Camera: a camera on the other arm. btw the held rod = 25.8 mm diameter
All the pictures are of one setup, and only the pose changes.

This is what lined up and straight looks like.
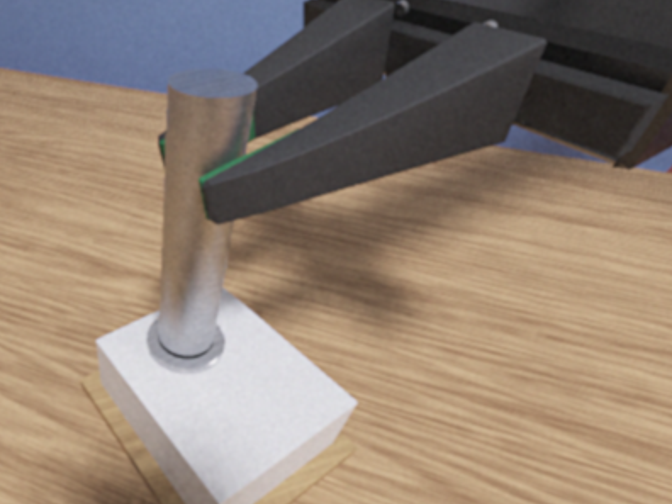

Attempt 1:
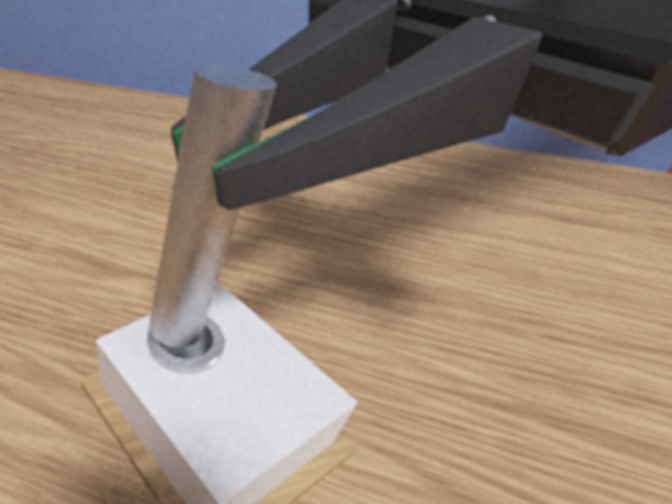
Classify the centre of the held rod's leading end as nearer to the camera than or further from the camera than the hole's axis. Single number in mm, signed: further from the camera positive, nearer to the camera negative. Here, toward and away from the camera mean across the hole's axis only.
4.2
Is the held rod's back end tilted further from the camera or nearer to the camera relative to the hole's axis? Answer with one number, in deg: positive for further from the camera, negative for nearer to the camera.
4

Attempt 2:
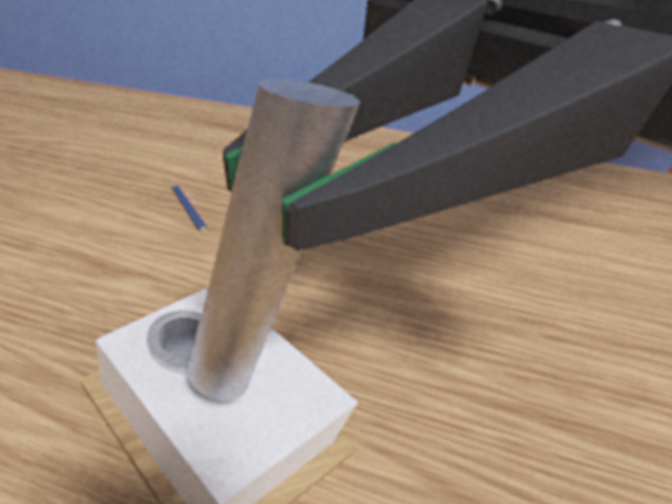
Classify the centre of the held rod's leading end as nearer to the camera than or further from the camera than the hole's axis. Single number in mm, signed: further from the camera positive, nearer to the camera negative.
-23.8
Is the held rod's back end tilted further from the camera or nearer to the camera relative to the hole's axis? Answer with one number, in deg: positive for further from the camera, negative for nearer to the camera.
7

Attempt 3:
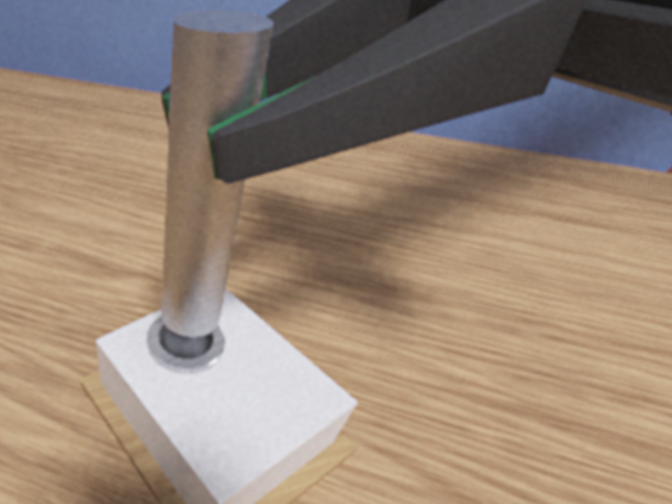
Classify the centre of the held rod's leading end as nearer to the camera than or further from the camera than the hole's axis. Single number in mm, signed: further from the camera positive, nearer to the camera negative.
-2.5
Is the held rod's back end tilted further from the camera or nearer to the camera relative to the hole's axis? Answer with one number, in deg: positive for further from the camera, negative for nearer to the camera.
0

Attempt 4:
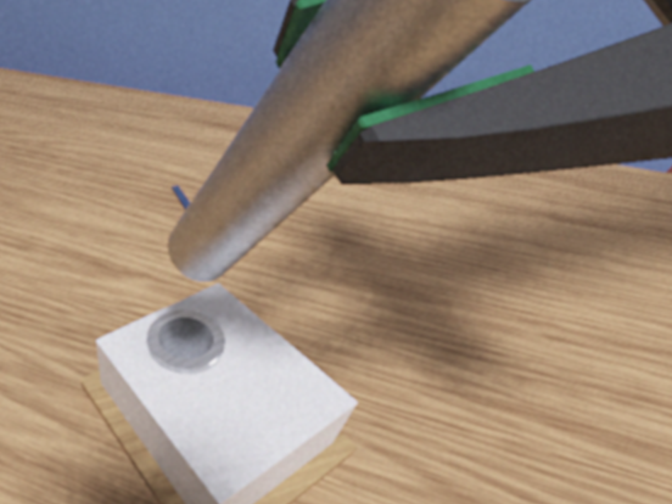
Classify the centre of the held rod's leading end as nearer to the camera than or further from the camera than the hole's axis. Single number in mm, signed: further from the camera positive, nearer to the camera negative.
-2.7
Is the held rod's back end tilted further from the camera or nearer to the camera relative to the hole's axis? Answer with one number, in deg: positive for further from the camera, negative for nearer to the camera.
-24

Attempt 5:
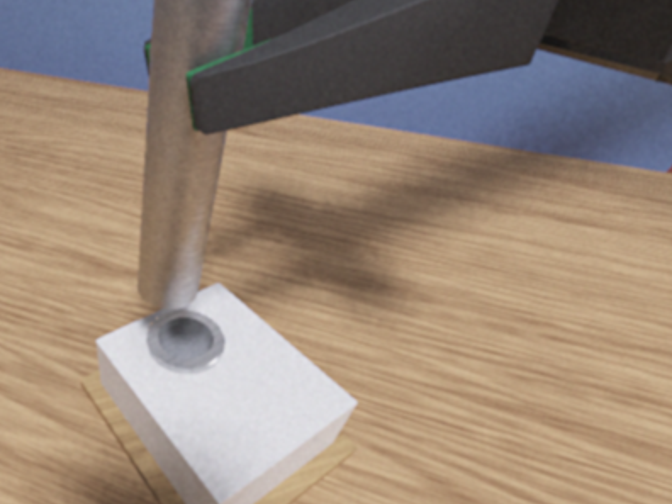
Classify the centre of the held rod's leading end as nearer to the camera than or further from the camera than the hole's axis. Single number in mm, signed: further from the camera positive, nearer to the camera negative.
0.3
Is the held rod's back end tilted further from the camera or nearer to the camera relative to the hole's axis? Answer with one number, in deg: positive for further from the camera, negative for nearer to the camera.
2

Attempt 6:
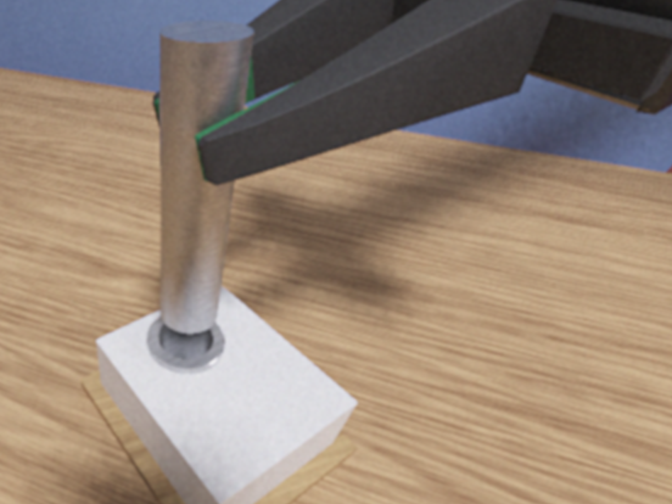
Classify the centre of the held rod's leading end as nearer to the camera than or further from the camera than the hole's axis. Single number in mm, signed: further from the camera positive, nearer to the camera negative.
2.4
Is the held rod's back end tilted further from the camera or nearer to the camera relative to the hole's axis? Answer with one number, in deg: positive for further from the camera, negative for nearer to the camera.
0

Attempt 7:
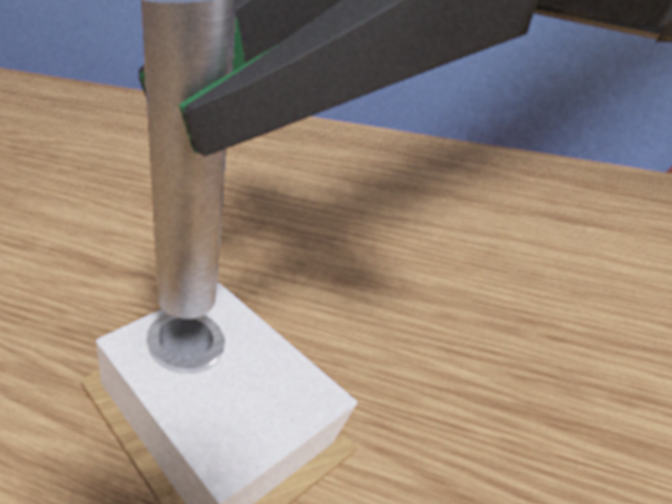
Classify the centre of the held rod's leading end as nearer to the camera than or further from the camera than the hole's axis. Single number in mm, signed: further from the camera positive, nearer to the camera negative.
3.2
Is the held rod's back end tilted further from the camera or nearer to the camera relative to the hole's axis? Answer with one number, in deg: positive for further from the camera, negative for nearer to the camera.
1
